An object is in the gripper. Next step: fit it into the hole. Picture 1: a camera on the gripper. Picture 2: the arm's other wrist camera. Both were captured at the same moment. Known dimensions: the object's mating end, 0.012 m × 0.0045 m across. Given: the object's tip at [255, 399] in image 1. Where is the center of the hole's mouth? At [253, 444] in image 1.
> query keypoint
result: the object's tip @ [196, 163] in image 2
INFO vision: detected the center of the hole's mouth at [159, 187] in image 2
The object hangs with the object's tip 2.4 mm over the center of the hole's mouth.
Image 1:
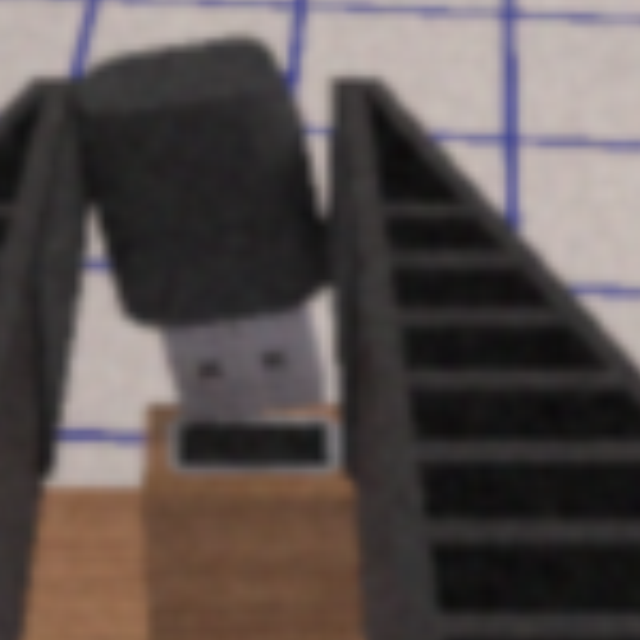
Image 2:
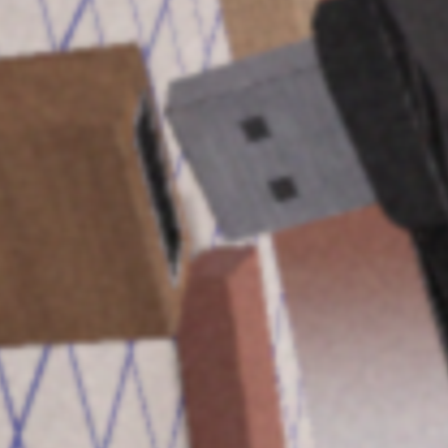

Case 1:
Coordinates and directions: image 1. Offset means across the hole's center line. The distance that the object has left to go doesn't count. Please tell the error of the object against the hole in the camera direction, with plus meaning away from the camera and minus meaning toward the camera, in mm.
+3 mm
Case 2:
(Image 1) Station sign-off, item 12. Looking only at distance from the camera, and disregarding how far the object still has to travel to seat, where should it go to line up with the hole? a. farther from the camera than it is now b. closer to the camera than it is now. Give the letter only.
b
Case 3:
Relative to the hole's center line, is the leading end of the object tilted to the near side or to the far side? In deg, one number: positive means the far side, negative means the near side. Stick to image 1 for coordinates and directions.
-3
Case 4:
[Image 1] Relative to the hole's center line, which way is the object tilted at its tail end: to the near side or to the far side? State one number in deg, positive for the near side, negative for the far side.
-3
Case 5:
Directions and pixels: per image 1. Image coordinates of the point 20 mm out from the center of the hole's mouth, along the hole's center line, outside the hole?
[253, 259]
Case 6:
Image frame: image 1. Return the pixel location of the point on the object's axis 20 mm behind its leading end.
[207, 207]
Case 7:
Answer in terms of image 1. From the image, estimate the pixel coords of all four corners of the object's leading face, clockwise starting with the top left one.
[185, 391], [326, 372], [327, 407], [183, 427]
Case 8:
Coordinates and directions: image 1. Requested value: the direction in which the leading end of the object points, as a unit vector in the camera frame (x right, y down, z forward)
[0.19, 0.80, 0.57]
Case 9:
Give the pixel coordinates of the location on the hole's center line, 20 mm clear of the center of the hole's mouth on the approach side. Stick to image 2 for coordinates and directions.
[443, 163]
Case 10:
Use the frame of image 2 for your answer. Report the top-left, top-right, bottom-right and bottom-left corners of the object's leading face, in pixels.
[166, 80], [229, 209], [226, 246], [161, 113]
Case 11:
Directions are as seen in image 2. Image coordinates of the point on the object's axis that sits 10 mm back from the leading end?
[326, 125]
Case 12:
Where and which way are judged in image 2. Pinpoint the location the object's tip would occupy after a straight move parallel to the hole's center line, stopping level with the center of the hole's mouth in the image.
[164, 165]
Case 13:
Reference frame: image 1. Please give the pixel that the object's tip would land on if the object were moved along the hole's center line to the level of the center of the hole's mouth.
[255, 420]
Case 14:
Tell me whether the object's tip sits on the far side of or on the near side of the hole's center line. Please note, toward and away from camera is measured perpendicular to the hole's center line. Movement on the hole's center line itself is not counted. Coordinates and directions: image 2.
Far side
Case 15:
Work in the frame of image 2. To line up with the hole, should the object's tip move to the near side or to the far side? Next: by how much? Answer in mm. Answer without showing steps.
2 mm to the near side
